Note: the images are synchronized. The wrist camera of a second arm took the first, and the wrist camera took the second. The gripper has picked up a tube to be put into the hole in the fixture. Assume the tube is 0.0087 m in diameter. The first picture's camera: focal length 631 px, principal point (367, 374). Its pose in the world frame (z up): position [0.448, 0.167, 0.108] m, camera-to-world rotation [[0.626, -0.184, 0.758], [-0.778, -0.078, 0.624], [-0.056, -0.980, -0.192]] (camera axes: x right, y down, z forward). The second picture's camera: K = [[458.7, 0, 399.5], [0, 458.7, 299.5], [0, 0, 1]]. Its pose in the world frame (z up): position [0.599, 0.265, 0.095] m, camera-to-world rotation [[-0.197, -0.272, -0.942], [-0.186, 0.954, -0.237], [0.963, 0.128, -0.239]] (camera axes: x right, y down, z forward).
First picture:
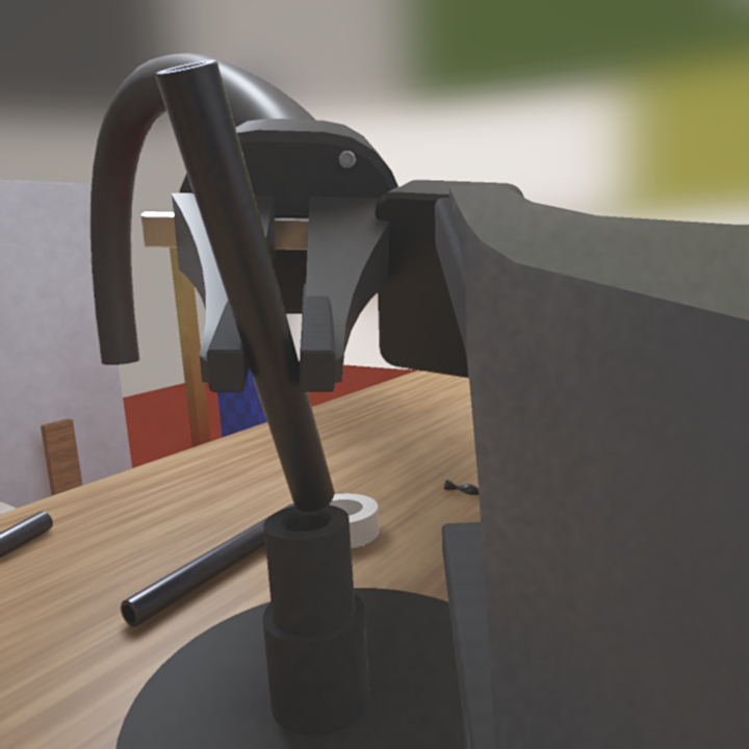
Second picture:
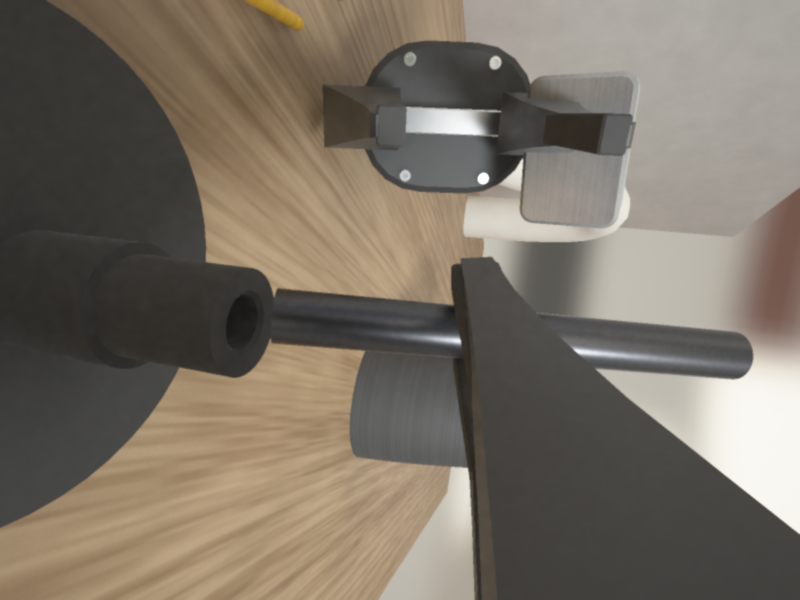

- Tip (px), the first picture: (313, 496)
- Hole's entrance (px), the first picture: (306, 520)
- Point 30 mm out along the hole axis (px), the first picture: (295, 378)
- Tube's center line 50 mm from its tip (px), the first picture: (247, 272)
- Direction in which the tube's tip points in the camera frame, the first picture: [0.17, 0.83, 0.52]
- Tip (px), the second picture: (275, 315)
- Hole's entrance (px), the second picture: (246, 322)
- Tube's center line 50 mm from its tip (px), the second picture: (573, 341)
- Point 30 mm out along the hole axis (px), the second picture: (429, 351)
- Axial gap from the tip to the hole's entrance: 5 mm
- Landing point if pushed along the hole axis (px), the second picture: (245, 311)
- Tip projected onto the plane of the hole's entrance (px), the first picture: (315, 520)
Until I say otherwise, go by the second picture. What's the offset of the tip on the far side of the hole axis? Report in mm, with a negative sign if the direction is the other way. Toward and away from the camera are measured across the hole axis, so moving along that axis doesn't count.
-1
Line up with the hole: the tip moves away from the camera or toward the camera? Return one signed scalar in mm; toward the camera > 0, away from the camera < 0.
-1
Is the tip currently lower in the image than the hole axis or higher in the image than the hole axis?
Higher
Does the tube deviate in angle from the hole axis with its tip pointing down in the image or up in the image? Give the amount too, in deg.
Down, 4°
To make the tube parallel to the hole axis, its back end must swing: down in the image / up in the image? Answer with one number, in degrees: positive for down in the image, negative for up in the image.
4
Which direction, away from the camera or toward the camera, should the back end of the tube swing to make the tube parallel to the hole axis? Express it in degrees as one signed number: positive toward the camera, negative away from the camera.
22
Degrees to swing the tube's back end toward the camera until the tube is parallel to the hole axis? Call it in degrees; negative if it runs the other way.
22
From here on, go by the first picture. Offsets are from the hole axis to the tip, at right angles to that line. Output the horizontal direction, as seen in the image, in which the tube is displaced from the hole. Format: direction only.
right
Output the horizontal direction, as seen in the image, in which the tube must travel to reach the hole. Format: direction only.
left
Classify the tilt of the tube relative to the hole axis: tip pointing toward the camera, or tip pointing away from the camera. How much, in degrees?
Away, 20°
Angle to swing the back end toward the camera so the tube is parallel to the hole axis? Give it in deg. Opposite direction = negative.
-20
